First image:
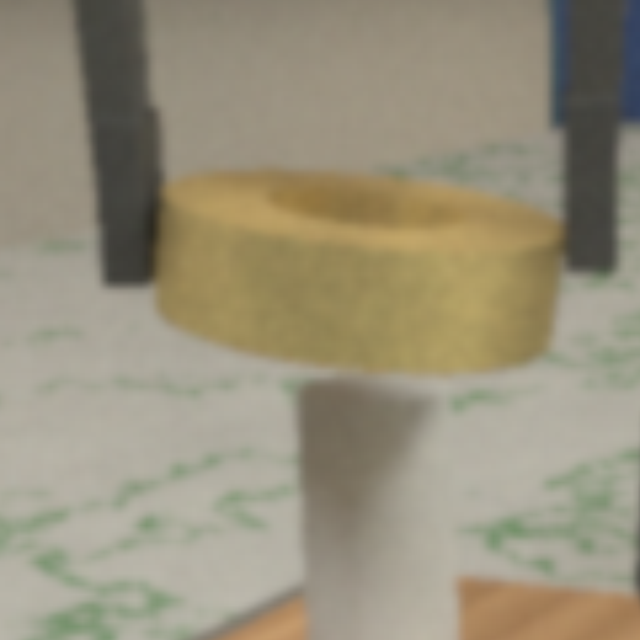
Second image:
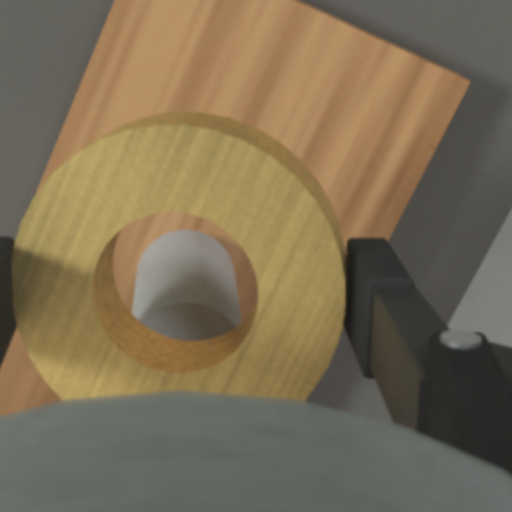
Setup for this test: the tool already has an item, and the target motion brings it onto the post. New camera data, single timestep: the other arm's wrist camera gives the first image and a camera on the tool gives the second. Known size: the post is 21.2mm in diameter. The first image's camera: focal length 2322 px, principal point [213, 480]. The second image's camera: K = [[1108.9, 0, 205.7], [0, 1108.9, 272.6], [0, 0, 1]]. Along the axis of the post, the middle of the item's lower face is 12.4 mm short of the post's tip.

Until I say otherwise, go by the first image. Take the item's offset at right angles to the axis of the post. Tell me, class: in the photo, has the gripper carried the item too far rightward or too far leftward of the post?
It has carried it too far leftward.
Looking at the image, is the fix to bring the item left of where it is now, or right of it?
The fix is to bring it right.
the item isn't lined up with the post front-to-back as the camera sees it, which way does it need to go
back, away from the camera
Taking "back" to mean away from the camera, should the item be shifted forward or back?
back
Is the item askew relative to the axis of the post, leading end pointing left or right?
Left
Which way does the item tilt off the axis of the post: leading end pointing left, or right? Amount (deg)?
Left, 8°
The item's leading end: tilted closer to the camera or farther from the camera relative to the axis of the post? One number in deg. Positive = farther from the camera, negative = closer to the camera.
+4
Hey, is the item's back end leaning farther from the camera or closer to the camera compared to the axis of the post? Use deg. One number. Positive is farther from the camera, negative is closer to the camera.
-4
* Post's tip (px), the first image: [373, 387]
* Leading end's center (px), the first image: [352, 322]
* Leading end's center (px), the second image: [188, 267]
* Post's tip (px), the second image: [186, 358]
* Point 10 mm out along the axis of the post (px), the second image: [186, 381]
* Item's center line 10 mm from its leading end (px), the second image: [179, 285]
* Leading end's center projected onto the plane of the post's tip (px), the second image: [188, 244]
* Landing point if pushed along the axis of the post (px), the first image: [356, 418]
